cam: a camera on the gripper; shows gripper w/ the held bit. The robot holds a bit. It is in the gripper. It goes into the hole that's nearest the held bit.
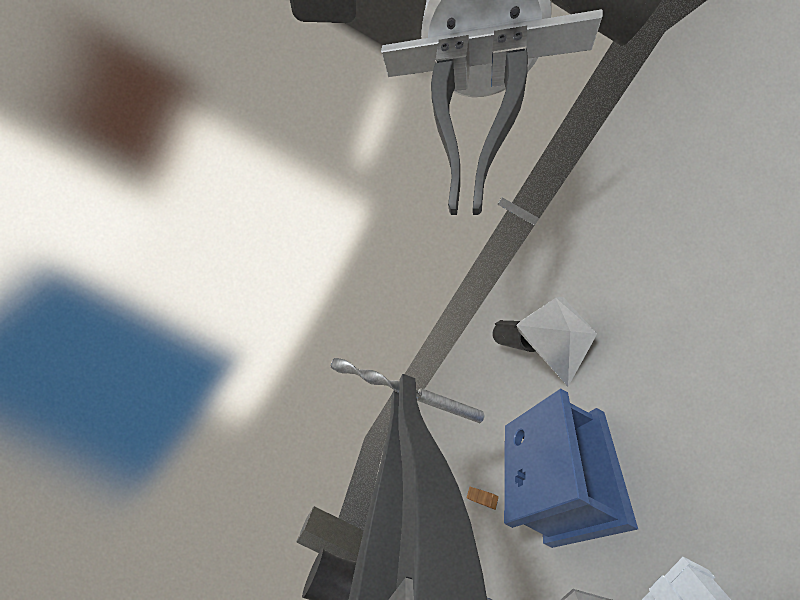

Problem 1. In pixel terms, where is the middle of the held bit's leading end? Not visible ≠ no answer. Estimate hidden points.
(481, 417)
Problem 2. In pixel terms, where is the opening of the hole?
(518, 437)
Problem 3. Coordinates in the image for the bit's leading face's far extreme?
(478, 416)
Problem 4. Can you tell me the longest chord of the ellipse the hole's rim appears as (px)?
16
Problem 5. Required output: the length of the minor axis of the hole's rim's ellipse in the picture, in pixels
9
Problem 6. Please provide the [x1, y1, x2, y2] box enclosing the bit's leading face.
[478, 412, 484, 422]
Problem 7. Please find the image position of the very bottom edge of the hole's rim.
(516, 444)
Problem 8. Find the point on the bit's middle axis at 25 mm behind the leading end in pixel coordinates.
(440, 402)
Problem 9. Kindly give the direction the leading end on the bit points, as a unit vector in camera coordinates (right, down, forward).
[0.90, 0.39, 0.20]
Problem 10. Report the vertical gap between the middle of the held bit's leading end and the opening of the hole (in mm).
20.8
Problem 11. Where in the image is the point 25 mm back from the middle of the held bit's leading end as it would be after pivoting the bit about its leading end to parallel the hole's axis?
(440, 395)
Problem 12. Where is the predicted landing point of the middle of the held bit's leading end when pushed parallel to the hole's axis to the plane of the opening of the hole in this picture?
(515, 435)
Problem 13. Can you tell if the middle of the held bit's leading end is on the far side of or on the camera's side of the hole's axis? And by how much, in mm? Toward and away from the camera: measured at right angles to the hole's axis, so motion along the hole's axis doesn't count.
3.9 mm to the far side
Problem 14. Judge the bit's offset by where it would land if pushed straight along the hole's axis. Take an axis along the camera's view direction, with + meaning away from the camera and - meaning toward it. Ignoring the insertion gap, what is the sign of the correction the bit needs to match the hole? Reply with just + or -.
-
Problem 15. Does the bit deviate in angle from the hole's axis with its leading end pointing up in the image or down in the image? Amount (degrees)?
7 degrees up
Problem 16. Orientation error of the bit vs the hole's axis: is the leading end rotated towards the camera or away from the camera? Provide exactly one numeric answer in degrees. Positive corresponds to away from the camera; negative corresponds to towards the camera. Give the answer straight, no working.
7
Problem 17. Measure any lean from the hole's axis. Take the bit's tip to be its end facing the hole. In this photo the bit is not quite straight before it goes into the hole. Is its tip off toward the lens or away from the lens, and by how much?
Away from the lens, 7°
